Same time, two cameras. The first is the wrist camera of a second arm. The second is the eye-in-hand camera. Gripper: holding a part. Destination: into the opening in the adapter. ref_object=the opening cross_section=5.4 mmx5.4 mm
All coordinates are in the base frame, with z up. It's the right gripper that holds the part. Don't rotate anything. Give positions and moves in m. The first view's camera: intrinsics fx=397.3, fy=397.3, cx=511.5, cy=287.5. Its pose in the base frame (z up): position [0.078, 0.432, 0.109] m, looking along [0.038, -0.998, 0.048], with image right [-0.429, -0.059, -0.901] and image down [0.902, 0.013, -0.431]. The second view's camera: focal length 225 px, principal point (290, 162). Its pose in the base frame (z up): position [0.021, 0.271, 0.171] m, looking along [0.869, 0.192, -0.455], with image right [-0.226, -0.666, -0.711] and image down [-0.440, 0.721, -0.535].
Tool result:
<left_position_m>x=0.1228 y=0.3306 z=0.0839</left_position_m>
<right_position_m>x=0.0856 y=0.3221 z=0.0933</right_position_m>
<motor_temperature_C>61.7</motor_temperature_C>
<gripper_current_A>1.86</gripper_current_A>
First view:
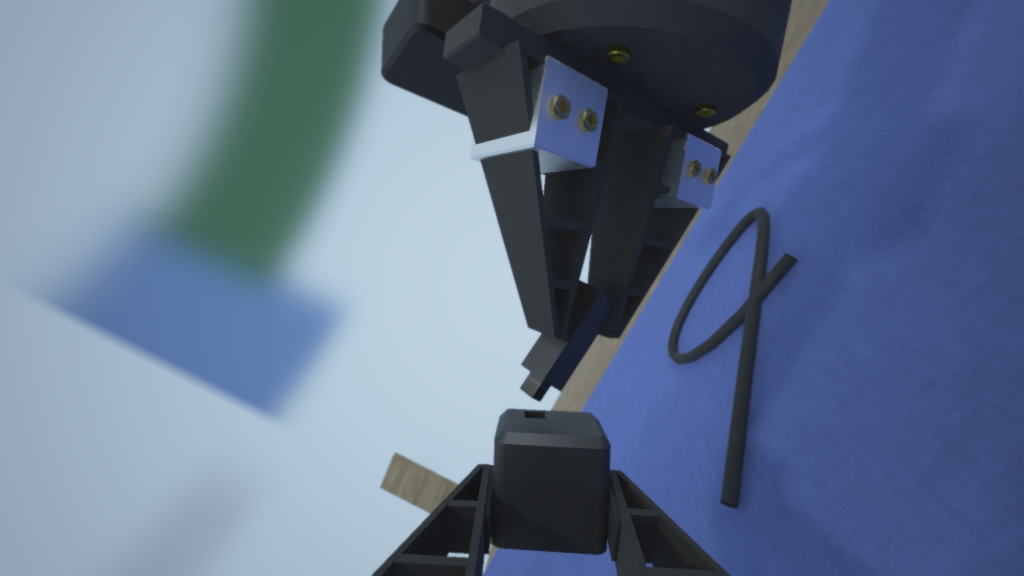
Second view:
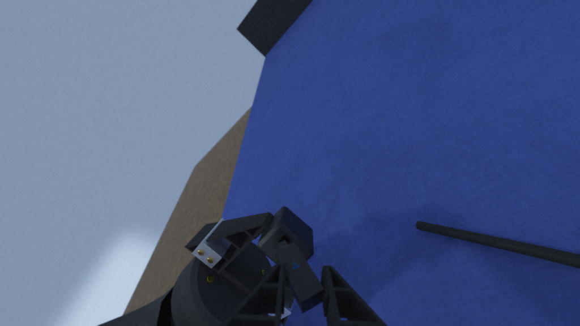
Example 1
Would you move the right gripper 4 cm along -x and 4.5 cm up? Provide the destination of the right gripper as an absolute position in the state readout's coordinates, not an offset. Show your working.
Now at x=0.0856 y=0.3221 z=0.0933
Move by x=-0.0400 y=0.0000 z=0.0450
x: 0.0856 - 0.0400 = 0.0456
y: 0.3221 + 0.0000 = 0.3221
z: 0.0933 + 0.0450 = 0.1383
Answer: x=0.0456 y=0.3221 z=0.1383
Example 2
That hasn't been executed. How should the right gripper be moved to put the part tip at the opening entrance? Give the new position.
x=0.0896 y=0.3221 z=0.0899
